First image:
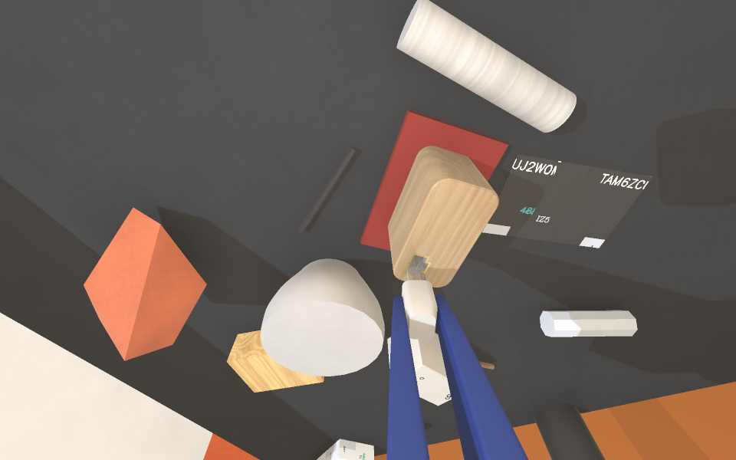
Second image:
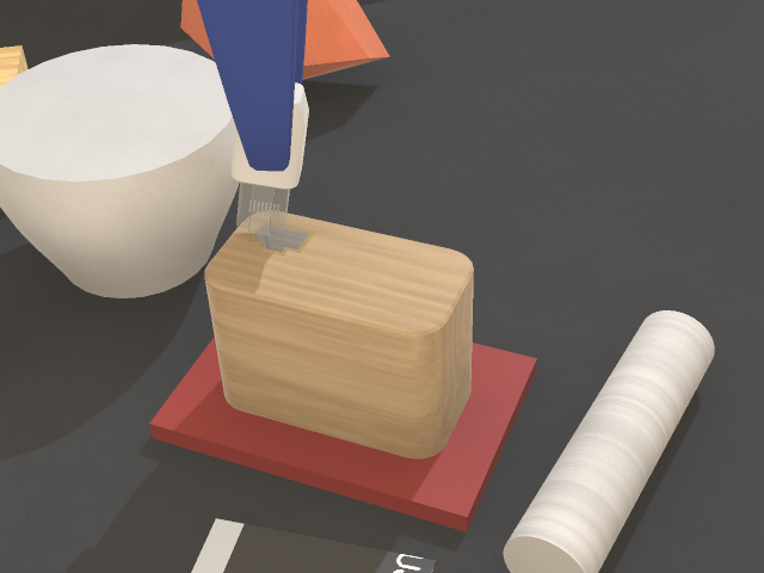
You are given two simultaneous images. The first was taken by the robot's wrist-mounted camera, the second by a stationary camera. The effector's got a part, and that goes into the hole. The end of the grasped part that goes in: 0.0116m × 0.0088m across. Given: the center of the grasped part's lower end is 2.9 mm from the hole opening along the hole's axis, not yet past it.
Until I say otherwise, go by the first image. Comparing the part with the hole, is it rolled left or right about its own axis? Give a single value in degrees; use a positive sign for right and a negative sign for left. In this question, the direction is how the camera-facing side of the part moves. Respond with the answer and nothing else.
-18

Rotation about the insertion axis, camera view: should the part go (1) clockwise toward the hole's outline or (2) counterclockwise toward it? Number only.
1

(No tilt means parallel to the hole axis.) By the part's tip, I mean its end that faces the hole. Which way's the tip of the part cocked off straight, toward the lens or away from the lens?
Away

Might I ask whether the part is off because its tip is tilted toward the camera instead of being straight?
No

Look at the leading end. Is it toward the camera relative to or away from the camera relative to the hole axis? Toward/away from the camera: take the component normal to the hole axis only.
away

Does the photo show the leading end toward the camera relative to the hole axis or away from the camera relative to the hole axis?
away
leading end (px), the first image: (413, 276)
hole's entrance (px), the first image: (416, 265)
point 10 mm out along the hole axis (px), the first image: (419, 278)
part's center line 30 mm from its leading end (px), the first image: (420, 315)
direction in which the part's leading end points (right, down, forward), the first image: [0.03, -0.42, 0.91]
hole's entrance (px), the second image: (281, 236)
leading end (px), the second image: (261, 222)
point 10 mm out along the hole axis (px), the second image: (278, 203)
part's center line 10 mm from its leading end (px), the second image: (265, 189)
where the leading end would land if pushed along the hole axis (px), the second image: (262, 232)
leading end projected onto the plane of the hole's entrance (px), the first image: (412, 272)
